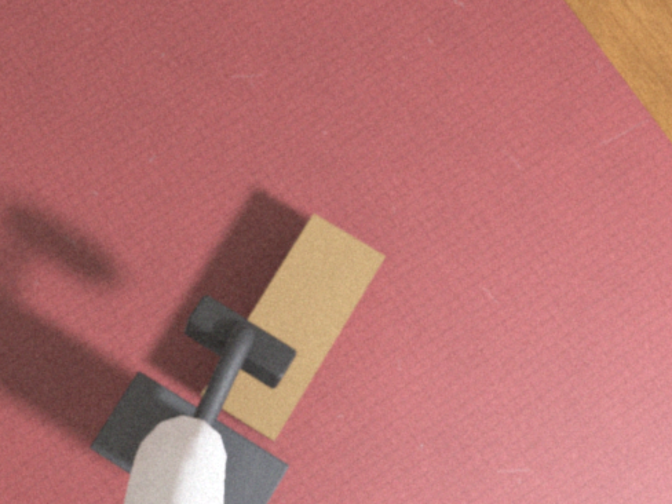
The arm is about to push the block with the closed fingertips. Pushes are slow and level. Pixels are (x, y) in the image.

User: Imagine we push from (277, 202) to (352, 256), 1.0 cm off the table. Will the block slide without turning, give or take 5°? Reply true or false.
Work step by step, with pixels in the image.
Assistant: In the image, it goes mostly right.
The center of mass is at (293, 328).
The push's line passes above the center of mass.
Pushing right, above the center of mass, turns it clockwise.
Answer: false
